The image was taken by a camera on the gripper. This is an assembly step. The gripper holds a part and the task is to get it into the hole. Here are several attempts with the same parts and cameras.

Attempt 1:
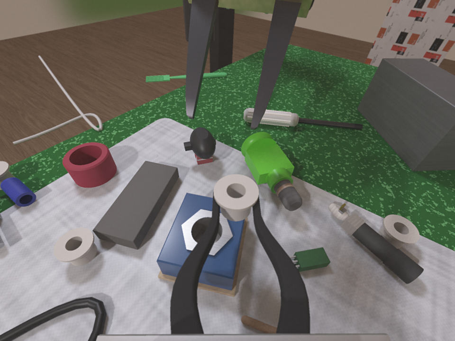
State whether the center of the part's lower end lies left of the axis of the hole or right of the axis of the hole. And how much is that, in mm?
right, 18 mm

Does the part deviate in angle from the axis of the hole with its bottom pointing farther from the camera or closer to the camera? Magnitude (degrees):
closer, 0.3°

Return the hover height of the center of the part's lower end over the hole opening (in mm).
27 mm

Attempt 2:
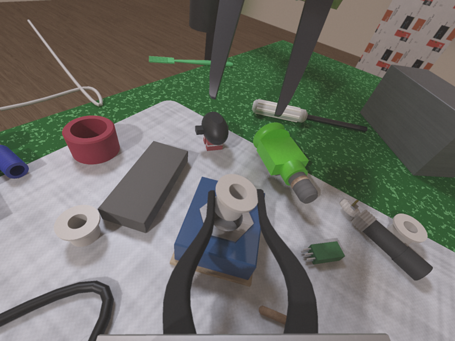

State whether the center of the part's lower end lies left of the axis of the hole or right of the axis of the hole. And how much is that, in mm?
left, 1 mm

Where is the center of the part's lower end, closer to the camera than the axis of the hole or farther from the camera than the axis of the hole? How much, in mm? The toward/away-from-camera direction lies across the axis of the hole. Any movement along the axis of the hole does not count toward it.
closer, 2 mm

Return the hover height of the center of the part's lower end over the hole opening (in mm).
13 mm

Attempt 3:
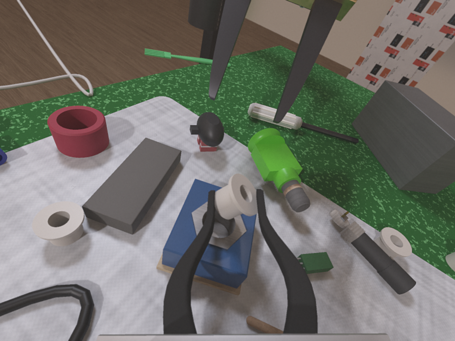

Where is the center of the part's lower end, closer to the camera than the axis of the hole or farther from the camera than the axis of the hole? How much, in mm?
farther, 3 mm

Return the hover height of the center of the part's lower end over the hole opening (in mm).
15 mm

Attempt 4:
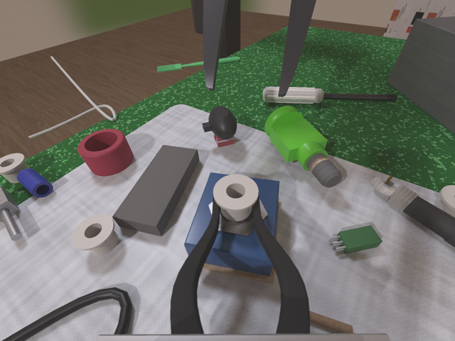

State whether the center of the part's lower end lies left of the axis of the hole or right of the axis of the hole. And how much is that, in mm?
left, 1 mm

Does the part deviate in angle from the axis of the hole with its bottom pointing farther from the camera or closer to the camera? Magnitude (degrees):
farther, 0.1°

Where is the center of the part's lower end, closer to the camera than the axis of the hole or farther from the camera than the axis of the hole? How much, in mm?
0 mm

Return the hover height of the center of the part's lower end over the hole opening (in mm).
2 mm

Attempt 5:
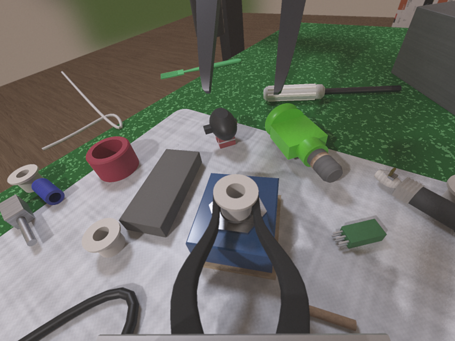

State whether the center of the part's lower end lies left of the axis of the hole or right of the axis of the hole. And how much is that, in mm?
0 mm

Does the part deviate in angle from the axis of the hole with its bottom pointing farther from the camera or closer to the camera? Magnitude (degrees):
farther, 0.9°

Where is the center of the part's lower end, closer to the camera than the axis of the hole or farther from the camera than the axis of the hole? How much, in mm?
closer, 2 mm

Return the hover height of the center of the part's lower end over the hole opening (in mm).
3 mm

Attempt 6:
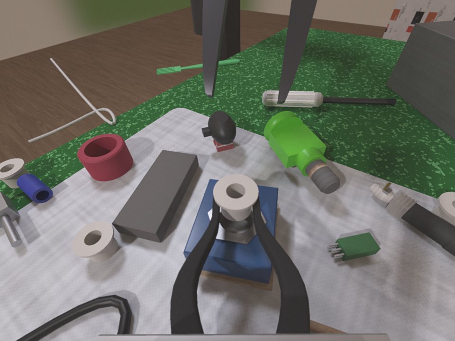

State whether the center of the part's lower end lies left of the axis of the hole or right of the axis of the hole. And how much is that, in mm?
0 mm

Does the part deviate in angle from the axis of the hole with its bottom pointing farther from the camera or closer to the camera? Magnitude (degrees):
farther, 0.3°

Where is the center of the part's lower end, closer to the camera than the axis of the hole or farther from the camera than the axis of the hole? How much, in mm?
farther, 3 mm

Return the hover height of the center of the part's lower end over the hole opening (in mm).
5 mm

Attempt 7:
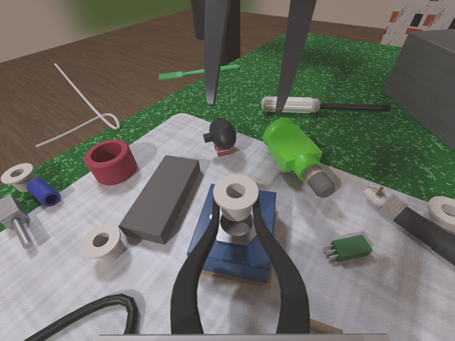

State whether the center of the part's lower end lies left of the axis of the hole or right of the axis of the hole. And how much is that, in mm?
0 mm

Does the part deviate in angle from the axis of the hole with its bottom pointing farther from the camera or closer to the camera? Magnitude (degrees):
0.0°

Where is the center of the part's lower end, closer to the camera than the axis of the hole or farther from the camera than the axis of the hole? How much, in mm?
0 mm

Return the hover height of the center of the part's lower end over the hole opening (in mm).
14 mm

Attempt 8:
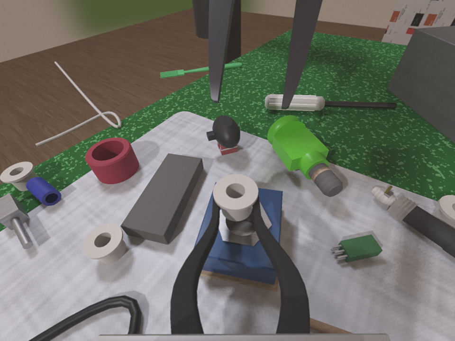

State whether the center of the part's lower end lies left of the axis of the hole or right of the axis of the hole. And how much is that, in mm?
left, 4 mm

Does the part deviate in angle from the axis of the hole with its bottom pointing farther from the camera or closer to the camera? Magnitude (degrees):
0.0°

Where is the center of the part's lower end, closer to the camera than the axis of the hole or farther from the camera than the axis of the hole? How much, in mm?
farther, 2 mm

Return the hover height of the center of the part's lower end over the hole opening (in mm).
10 mm
